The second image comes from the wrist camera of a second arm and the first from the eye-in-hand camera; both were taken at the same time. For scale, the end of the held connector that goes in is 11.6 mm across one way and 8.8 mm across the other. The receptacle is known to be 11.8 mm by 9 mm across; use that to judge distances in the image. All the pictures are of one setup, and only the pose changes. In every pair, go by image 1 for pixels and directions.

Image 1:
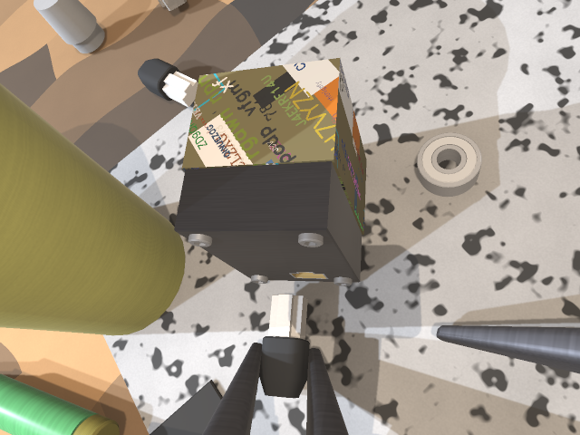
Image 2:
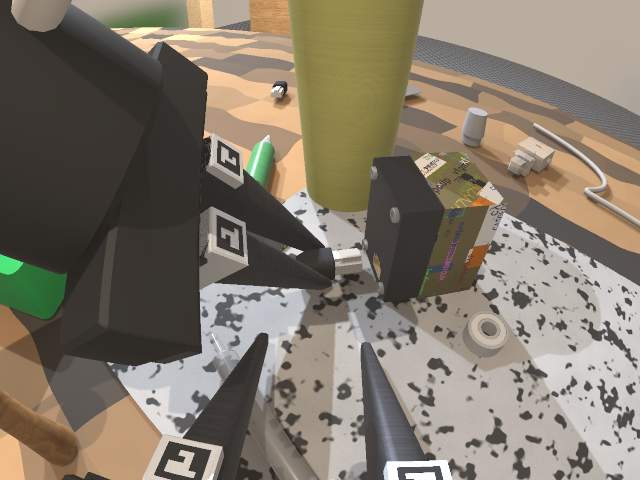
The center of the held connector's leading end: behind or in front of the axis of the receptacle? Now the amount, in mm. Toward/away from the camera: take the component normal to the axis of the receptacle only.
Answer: 2.0 mm behind
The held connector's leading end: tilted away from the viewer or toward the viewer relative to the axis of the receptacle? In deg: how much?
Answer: 0°
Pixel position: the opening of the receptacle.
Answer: [308, 276]
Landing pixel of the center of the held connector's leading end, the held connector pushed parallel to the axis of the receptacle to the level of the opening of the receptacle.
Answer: [292, 275]
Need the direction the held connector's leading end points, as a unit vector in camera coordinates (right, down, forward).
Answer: [0.08, -0.94, 0.33]

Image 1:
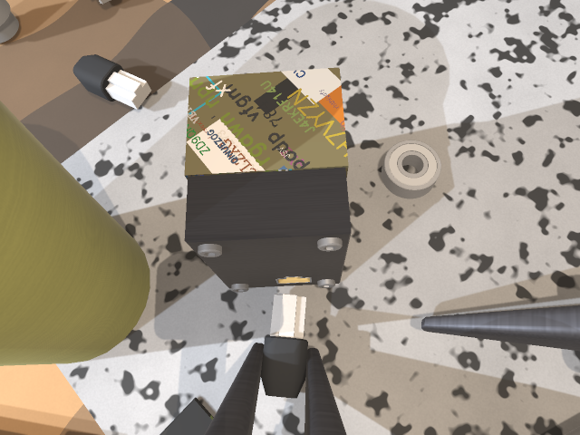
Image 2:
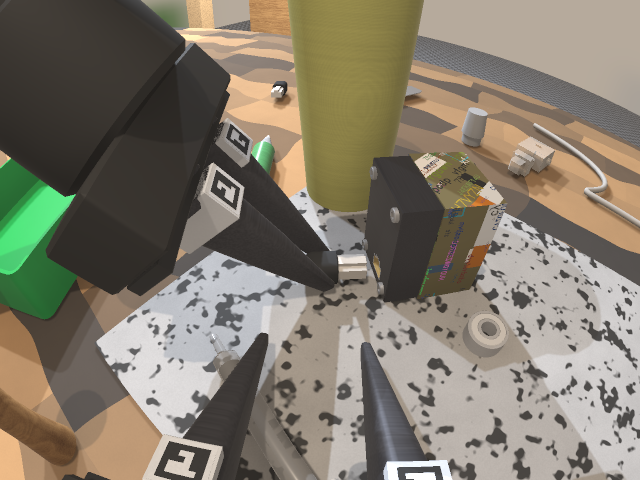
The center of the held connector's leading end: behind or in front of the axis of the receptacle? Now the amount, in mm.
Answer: 0.3 mm behind
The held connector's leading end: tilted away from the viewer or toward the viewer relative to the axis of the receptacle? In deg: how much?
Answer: 1° toward
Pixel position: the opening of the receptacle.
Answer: [293, 280]
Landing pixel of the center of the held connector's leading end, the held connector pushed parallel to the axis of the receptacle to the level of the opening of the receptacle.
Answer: [290, 280]
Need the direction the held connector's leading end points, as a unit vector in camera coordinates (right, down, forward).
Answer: [0.09, -0.94, 0.33]

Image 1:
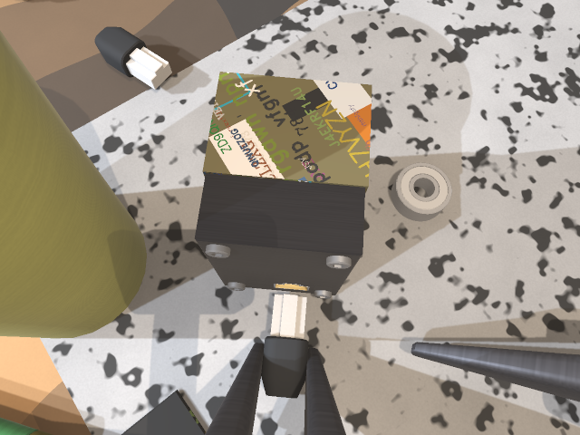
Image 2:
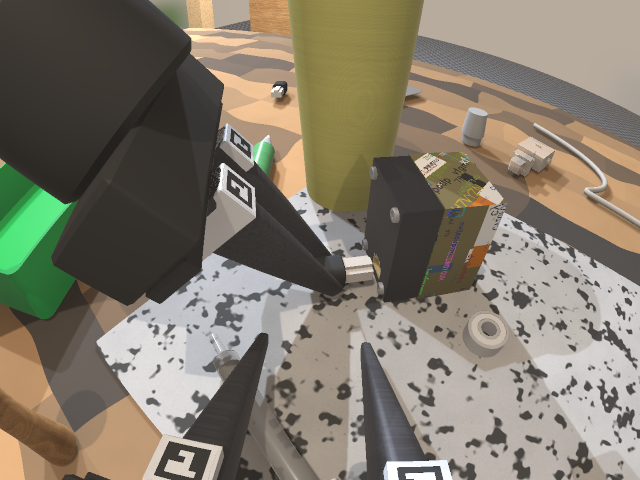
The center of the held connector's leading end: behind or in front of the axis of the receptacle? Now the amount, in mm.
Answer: 0.0 mm
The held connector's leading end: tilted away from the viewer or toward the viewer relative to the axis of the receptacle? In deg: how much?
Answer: 0°
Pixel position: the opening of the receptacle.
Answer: [291, 287]
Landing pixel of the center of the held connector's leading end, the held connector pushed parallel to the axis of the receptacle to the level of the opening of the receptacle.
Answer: [291, 287]
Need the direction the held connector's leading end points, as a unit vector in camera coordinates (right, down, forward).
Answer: [0.09, -0.94, 0.33]

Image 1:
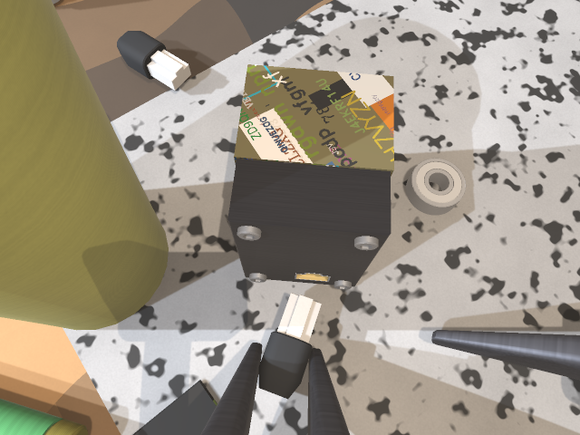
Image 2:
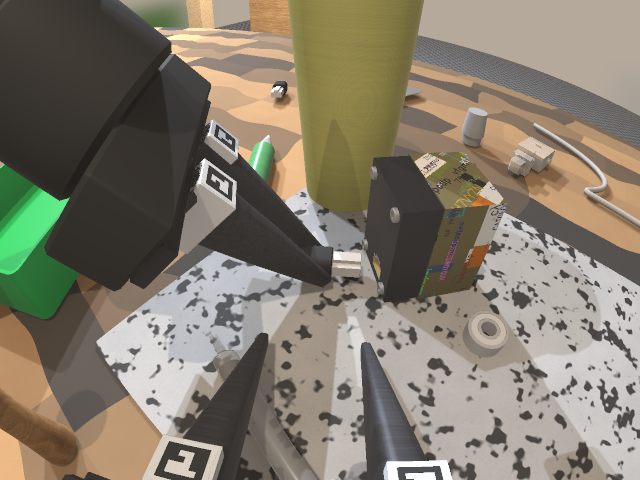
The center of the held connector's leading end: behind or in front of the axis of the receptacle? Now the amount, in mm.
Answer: 0.5 mm in front
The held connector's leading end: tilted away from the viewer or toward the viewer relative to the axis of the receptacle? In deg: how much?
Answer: 1° away
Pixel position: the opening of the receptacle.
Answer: [312, 277]
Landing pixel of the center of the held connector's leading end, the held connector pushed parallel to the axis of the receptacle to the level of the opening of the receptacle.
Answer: [307, 276]
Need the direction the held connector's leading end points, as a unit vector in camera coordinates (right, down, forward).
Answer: [0.33, -0.87, 0.36]
